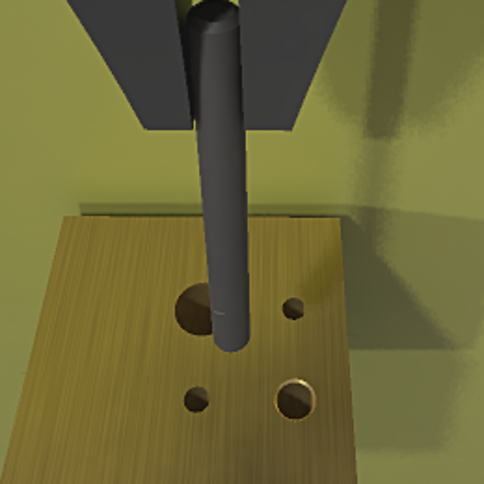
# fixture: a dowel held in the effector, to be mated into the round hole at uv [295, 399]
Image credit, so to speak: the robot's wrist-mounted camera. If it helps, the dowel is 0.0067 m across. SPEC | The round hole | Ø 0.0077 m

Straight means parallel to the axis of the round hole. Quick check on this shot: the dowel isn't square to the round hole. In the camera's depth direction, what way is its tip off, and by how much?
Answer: Toward the camera, 2.1°
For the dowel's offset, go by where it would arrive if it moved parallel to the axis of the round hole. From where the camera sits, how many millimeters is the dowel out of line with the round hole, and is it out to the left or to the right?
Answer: 12.1 mm, to the left
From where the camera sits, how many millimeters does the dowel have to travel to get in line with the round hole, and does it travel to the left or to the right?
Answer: 12.1 mm, to the right
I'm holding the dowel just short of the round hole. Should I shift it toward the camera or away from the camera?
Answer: I should shift it away from the camera.
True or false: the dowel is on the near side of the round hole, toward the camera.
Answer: True
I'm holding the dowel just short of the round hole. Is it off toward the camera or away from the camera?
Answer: It's off toward the camera.
